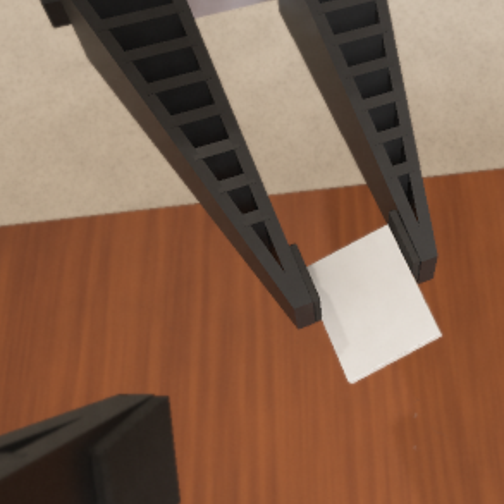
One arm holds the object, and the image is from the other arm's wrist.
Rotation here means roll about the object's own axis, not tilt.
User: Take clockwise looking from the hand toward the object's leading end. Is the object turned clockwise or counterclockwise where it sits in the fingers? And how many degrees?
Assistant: Clockwise, 19 deg
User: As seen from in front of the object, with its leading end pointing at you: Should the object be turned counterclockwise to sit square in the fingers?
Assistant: No
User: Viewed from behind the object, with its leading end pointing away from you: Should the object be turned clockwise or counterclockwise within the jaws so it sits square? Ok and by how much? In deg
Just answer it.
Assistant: Counterclockwise, 19 deg
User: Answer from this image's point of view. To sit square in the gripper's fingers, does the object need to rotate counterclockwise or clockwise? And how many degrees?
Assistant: Clockwise, 19 deg
